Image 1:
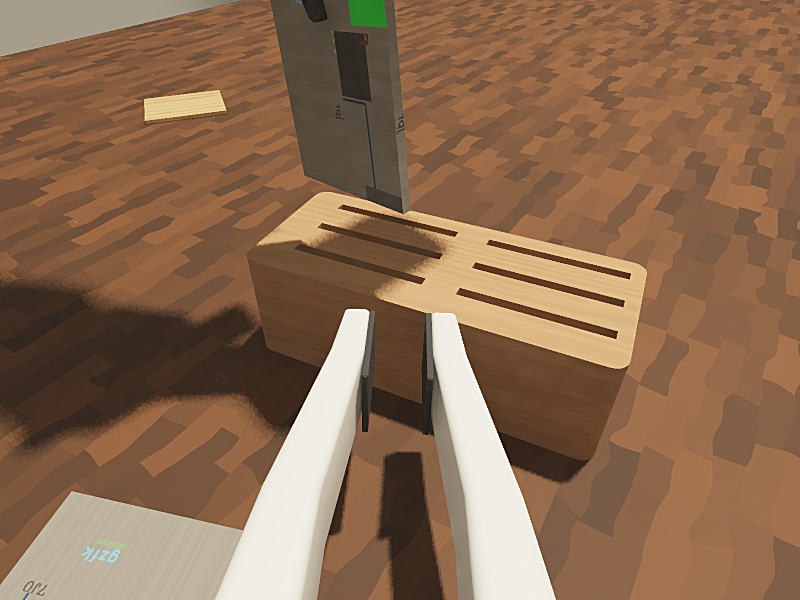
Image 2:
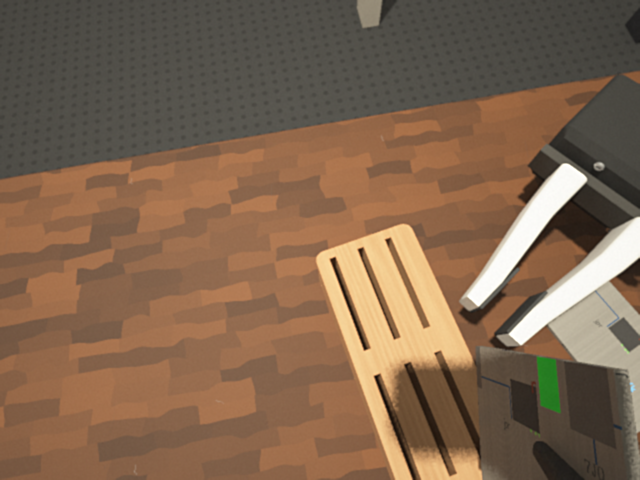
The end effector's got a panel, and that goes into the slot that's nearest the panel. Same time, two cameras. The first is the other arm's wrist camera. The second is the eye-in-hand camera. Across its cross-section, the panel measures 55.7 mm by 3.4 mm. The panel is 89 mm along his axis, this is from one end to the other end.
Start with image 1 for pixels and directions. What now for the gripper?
Swing the panel's tail end 4° to the right and 5° toward the viewer, pivoting on its tip. Turn it 22° anticlockwise, as seen from its tail end. Then slide it straight in.
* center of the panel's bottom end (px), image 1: [353, 192]
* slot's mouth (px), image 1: [357, 263]
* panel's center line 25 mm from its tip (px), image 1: [342, 121]
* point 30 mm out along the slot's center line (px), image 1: [353, 194]
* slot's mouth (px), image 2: [460, 404]
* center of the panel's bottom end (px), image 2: [482, 410]
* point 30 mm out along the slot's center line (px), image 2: [481, 409]
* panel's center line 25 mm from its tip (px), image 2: [507, 425]
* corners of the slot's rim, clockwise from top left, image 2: [433, 352], [441, 350], [489, 460], [481, 463]
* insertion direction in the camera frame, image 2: [0.03, 0.32, 0.95]
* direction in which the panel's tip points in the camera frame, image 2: [0.03, 0.21, 0.98]
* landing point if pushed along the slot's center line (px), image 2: [460, 404]
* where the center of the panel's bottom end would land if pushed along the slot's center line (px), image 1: [357, 263]
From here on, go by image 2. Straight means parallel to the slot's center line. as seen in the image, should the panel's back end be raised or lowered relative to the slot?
it should be raised.
